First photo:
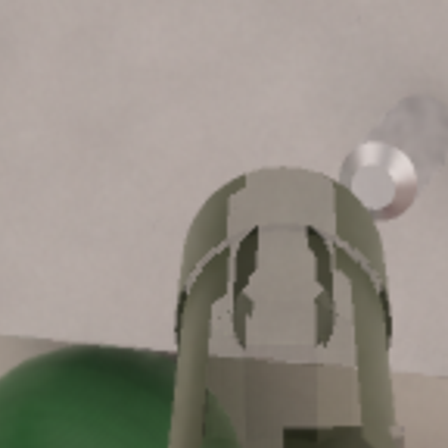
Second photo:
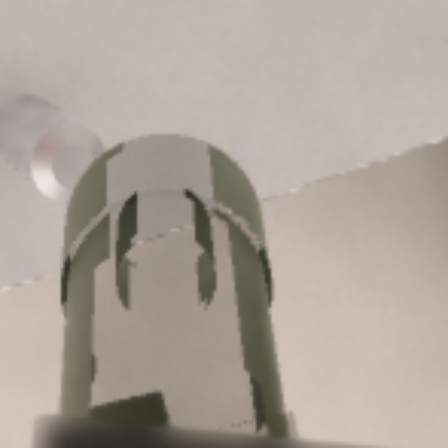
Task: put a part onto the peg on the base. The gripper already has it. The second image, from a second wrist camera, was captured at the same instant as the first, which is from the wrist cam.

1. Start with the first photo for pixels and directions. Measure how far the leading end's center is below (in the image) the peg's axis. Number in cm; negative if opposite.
-0.08

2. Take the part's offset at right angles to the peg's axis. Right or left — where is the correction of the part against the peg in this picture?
Right

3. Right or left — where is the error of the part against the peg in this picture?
Left

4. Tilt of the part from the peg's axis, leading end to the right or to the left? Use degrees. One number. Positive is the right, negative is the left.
-17

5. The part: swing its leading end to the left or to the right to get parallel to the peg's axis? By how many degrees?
17 deg right
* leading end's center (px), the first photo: [283, 264]
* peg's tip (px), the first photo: [373, 187]
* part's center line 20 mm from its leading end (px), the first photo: [283, 343]
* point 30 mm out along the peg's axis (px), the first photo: [284, 290]
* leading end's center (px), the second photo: [163, 228]
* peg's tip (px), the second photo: [73, 166]
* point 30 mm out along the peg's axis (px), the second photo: [161, 233]
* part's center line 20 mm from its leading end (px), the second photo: [167, 305]
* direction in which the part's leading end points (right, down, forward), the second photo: [0.00, -0.44, 0.90]
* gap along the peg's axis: 2.61 cm
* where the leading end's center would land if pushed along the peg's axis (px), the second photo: [87, 170]
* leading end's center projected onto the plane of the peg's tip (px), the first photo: [360, 177]

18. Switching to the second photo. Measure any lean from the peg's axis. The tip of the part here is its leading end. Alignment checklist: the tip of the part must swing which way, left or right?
left
